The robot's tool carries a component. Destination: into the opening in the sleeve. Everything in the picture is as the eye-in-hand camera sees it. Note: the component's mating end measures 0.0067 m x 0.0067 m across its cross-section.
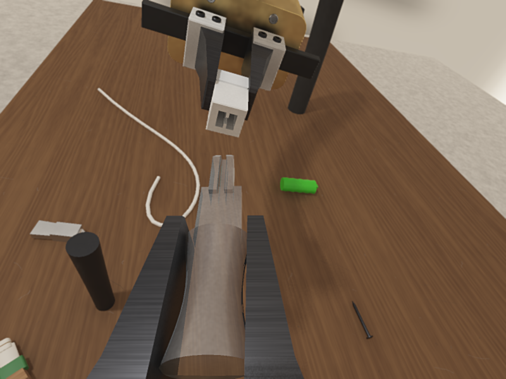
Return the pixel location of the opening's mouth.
[226, 120]

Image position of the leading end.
[224, 161]

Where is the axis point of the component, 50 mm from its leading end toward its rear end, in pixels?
[212, 310]

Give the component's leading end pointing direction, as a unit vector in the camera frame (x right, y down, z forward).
[-0.03, -0.67, 0.74]

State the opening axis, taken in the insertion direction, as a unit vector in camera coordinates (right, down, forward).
[0.00, -0.76, 0.65]

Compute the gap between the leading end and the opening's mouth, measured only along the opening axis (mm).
26.2 mm

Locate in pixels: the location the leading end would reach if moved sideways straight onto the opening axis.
[221, 167]

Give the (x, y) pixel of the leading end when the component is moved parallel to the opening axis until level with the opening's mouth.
[228, 115]

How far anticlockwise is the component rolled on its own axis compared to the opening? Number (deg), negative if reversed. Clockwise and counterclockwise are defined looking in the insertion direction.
18

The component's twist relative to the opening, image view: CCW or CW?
CCW

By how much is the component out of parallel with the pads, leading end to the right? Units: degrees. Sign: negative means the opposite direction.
-2

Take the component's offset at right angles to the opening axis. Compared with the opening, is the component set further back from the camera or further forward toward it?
Further forward

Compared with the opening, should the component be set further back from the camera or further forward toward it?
Further back

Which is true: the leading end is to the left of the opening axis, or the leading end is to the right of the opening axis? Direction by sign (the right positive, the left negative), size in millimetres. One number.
0.9

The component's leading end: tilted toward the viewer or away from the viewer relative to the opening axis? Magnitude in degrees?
Away, 8°

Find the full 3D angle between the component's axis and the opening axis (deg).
8°
